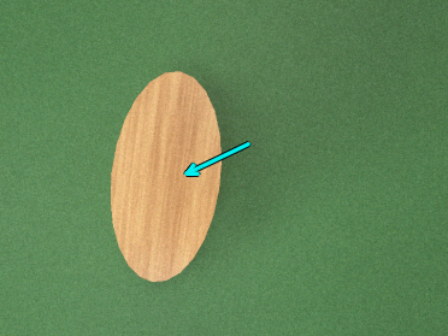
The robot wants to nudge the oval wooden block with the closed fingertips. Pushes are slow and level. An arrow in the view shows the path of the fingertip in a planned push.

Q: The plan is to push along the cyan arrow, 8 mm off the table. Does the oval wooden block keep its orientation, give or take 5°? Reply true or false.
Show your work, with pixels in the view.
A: The push goes from [248, 144] to [187, 173].
In the view, it goes mostly left.
The center of mass is at [169, 181].
The push's line passes through the center of mass.
Pushing left, through the center of mass, slides it with almost no turn.
Answer: true
